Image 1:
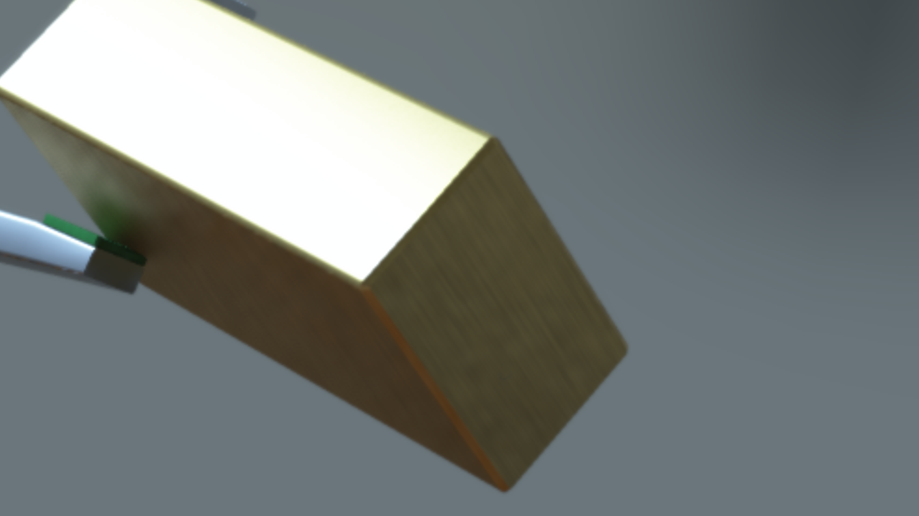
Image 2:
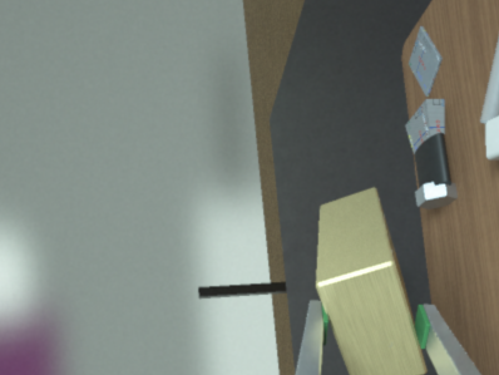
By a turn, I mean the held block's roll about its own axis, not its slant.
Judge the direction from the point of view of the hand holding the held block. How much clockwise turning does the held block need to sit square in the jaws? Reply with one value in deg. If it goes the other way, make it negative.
22.5
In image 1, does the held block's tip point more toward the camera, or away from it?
toward
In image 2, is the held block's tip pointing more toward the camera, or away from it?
away
